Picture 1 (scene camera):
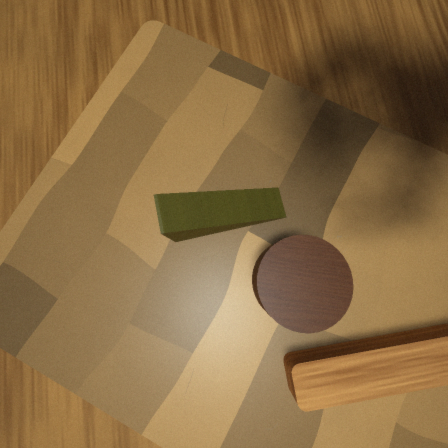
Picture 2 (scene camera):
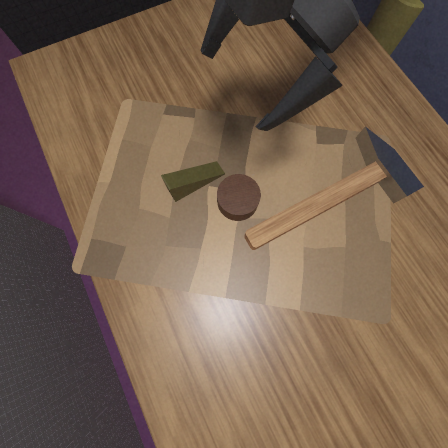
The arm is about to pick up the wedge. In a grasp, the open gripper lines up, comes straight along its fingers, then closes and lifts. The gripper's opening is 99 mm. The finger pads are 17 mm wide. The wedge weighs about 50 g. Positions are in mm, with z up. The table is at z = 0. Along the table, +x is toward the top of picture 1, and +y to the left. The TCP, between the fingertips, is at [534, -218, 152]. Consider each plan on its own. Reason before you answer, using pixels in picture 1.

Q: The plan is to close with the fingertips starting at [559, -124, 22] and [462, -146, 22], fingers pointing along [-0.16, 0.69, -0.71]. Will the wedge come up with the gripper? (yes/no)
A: Open fingertips: [177, 157] and [205, 294]
Their height above the table: 22 mm
Way in: clear.
The fingers overlap it by 20 mm from their tips.
Width at the pads: 23 mm
Once gripped, the pads press on it head-on.
Weight: about 50 g
Center of mass: [210, 214]
The pads can hold that.
Answer: yes

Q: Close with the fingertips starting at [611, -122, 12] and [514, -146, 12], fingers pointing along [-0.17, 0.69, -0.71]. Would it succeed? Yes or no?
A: Open fingertips: [178, 100] and [207, 219]
Their height above the table: 12 mm
Way in: a finger hits the wedge at [236, 209].
Answer: No
